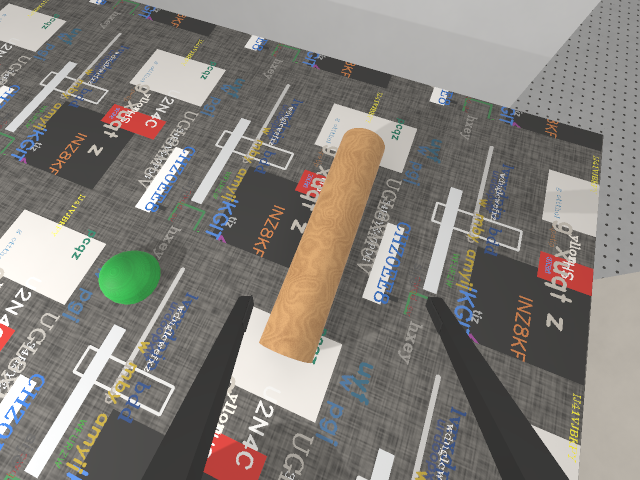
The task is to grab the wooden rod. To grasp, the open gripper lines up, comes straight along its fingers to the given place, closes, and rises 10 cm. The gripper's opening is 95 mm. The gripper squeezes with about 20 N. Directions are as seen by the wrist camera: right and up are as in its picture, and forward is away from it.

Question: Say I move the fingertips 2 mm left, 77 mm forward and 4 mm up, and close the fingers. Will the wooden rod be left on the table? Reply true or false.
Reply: false

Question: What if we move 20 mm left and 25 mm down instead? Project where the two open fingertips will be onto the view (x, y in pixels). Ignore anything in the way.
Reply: (216, 346) and (389, 347)

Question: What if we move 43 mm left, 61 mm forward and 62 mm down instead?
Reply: (217, 361) and (339, 362)
